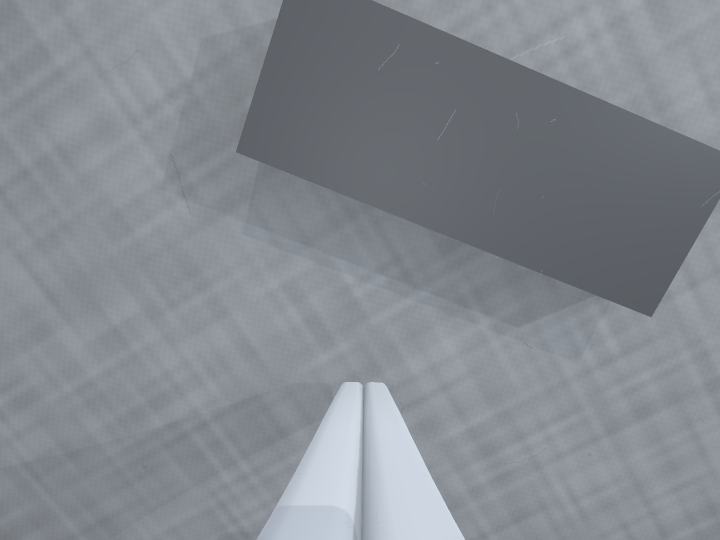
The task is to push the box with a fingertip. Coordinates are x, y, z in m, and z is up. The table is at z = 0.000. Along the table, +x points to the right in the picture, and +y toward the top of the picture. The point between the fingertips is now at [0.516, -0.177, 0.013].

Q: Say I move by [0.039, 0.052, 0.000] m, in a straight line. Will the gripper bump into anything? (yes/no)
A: yes

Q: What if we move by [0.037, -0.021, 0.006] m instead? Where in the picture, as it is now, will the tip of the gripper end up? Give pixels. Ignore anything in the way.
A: [483, 471]

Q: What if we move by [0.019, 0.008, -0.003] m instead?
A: [424, 370]

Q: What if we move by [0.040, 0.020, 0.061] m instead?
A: [622, 490]
